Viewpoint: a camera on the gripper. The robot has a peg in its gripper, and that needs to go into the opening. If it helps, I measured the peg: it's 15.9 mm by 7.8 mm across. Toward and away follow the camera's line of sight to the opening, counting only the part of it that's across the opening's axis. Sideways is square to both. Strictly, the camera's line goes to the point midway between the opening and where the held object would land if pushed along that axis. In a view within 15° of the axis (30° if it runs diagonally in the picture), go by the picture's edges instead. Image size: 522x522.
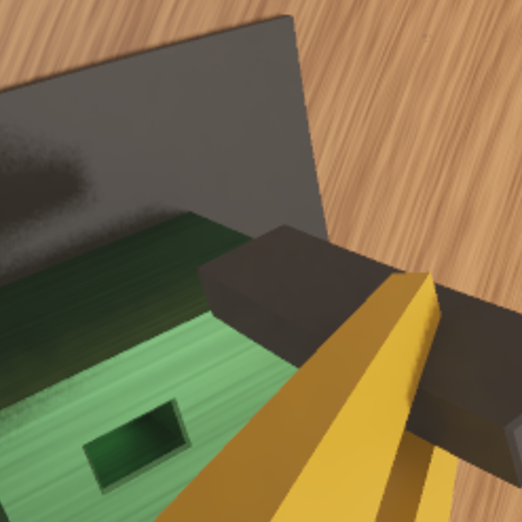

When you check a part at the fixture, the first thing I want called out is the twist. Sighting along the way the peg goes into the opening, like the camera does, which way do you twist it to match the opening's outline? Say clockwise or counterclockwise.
clockwise
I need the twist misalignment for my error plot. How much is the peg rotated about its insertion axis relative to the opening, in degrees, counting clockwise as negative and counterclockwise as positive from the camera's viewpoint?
4.1°
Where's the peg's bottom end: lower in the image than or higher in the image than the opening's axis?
Higher
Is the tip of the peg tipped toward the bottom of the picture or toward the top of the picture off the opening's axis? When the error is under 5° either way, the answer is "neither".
neither
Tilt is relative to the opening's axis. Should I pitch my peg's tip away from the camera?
No.
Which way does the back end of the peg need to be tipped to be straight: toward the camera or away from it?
The back end needs to be tipped away from the camera.
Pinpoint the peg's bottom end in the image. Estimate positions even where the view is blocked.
(246, 268)
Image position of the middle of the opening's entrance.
(138, 446)
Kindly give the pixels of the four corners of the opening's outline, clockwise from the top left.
(86, 447), (173, 402), (187, 444), (104, 490)
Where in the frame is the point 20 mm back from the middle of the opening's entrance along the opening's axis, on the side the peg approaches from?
(204, 501)
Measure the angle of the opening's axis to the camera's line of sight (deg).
35.3
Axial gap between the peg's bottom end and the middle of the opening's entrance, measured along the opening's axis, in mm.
9 mm
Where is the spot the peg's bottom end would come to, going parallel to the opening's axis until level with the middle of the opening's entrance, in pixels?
(217, 254)
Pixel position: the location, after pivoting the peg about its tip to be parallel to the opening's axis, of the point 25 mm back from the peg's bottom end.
(350, 314)
